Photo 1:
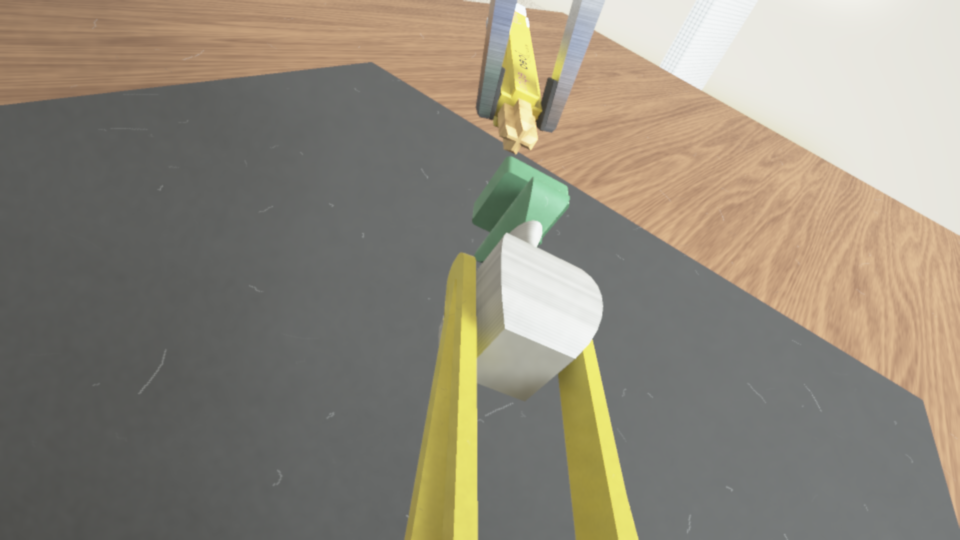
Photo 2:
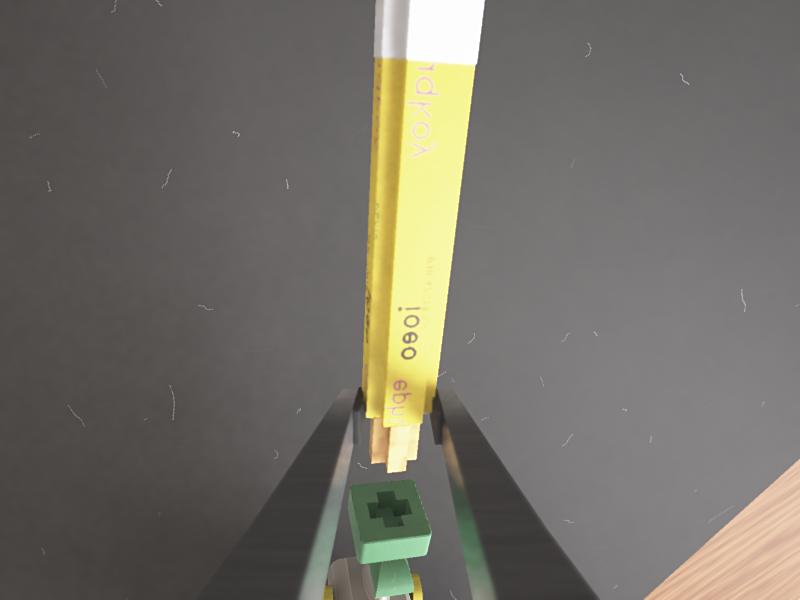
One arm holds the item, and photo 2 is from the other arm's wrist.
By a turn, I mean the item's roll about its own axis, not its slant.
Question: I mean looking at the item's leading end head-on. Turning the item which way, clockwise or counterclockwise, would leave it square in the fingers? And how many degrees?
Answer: 3° clockwise
